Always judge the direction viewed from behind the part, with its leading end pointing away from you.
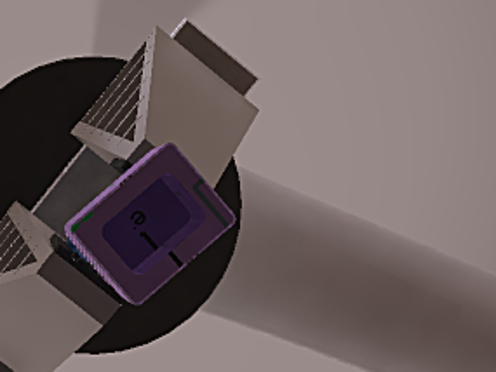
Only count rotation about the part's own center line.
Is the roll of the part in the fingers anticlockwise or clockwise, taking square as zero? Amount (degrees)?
10.6 deg anticlockwise
